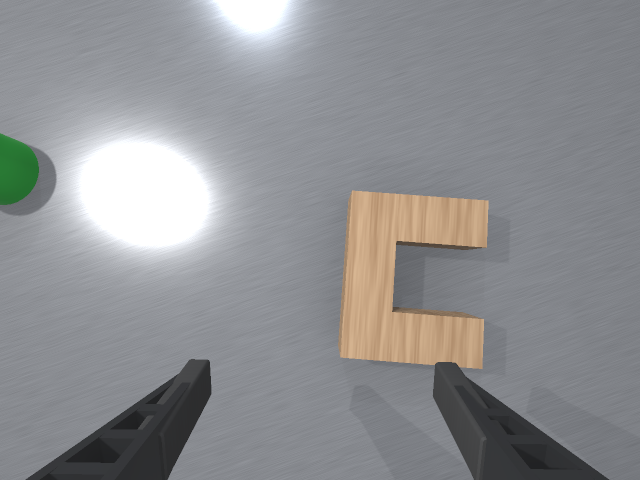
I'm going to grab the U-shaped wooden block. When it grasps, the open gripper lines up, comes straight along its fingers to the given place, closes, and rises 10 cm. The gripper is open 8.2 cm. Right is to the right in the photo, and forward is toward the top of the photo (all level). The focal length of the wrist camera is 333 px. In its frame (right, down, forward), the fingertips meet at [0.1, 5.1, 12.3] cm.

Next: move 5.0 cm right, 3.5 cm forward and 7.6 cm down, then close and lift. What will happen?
It's held firmly, and lifts cleanly.
